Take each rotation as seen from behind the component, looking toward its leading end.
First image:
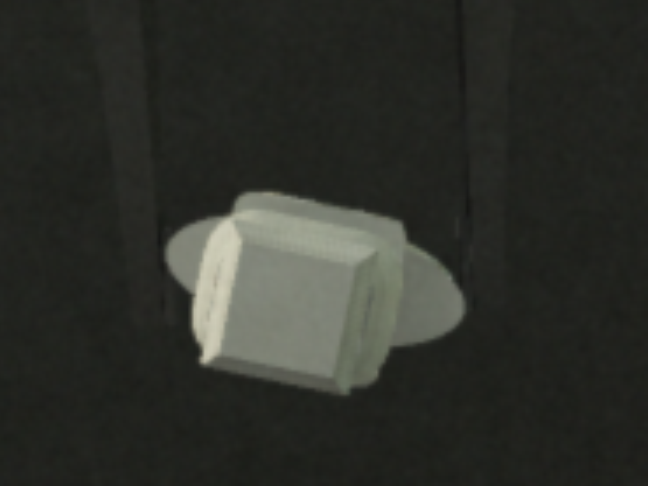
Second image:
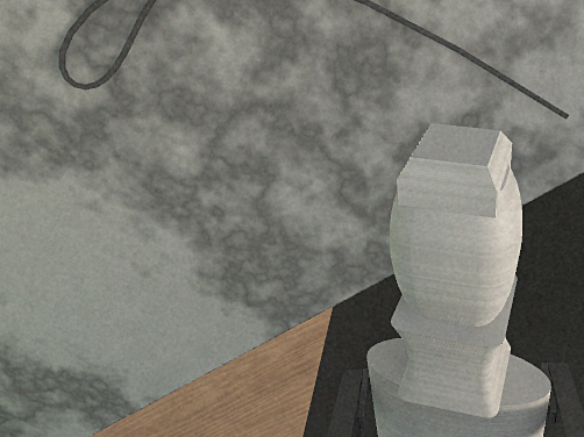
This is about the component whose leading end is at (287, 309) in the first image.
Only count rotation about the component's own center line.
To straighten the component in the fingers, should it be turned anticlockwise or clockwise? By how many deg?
14.8° clockwise
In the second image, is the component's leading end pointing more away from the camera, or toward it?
Toward
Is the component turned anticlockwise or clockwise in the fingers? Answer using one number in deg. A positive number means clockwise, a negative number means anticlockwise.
-14.8
